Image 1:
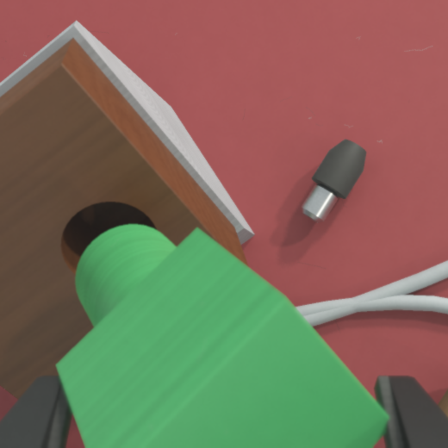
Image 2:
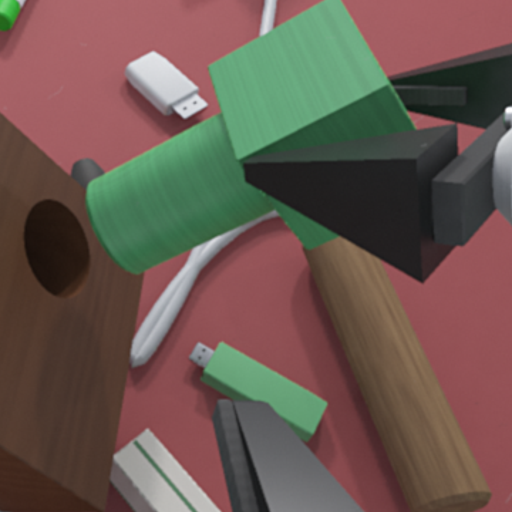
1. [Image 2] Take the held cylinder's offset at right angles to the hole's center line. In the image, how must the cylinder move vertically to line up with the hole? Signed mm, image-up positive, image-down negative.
-1.2 mm
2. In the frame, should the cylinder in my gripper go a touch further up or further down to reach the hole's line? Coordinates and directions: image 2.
down
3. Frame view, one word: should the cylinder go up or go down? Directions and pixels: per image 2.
down
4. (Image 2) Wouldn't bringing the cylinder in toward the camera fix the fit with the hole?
Yes
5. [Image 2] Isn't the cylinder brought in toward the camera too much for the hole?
No
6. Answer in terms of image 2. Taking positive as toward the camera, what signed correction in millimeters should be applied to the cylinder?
+4.7 mm
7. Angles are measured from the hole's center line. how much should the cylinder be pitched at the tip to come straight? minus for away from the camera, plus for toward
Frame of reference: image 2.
-15°
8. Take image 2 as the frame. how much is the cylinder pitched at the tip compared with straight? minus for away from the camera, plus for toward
+15°
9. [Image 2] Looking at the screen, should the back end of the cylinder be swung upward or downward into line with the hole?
downward
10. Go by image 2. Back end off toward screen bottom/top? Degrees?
Toward screen top, 11°
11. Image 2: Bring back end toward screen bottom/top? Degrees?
Toward screen bottom, 11°
